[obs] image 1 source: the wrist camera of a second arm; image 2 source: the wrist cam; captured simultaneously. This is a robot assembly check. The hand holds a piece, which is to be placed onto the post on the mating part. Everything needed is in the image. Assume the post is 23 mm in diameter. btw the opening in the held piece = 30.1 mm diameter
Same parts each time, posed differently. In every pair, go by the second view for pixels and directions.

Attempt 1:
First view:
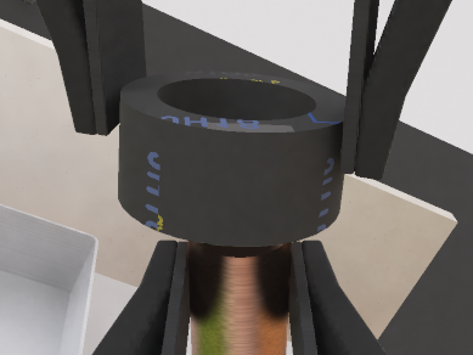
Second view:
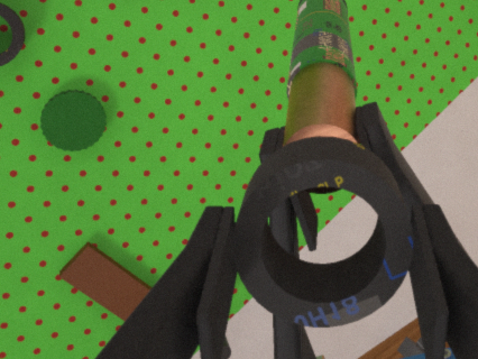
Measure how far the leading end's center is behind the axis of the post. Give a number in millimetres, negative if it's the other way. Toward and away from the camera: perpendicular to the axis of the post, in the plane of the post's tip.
8.9

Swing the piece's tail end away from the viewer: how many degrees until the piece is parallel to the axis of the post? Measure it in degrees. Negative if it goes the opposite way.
12

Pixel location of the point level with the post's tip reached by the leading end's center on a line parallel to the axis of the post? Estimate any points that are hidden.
(322, 186)

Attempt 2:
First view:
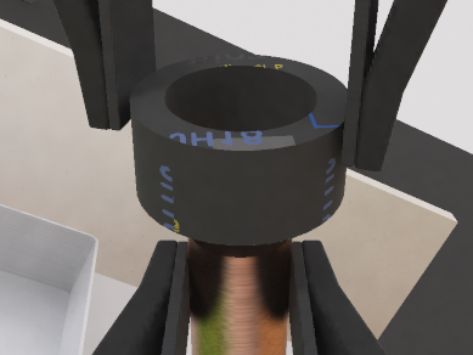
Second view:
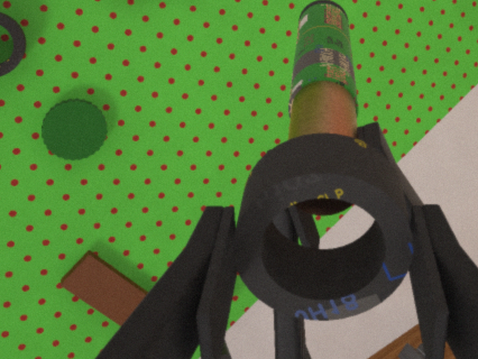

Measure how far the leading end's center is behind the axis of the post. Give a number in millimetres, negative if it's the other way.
0.0

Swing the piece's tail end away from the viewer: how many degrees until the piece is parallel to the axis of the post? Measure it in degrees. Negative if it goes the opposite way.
0

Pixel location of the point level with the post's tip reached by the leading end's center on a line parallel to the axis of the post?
(323, 182)

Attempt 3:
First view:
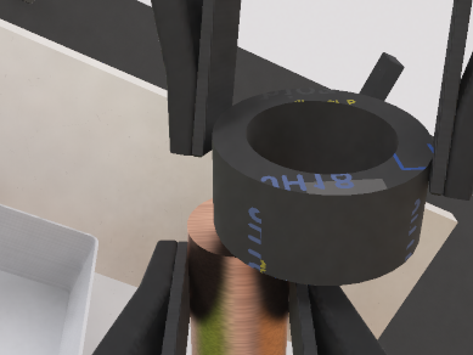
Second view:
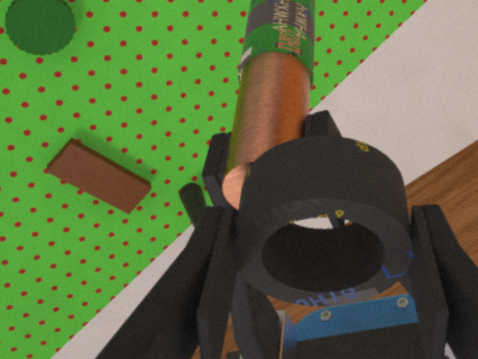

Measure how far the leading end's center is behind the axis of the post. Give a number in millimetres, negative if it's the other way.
-3.4

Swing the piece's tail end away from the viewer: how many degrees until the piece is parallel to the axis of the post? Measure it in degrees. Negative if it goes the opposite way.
0

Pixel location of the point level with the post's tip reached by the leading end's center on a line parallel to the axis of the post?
(323, 183)
